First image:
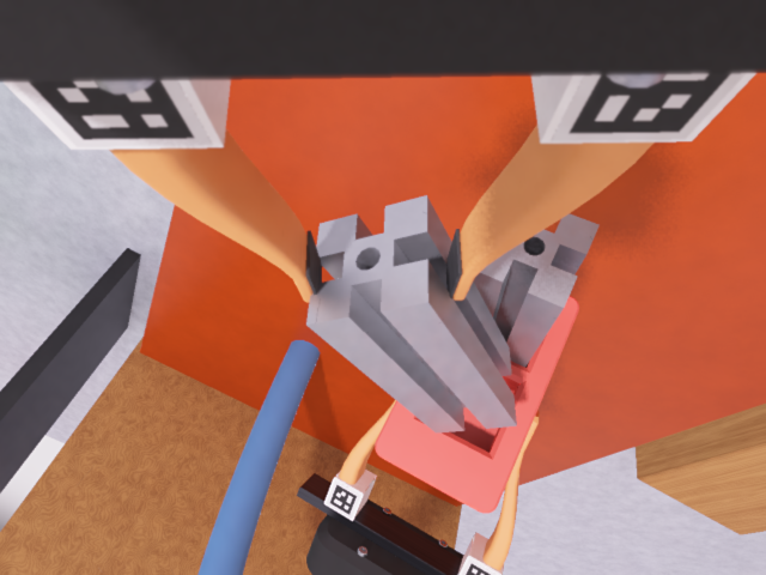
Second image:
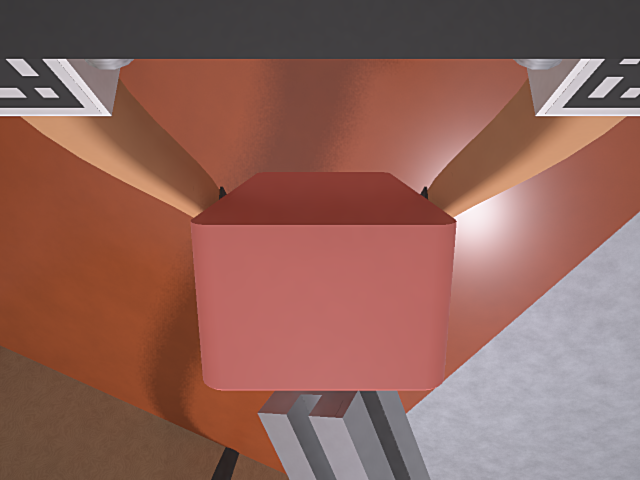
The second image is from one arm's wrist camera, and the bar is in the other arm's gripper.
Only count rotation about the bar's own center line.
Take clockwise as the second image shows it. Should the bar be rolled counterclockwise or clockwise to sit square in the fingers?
Clockwise
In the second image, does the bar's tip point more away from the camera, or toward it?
Toward
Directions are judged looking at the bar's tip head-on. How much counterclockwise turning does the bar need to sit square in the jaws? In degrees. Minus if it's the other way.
-3
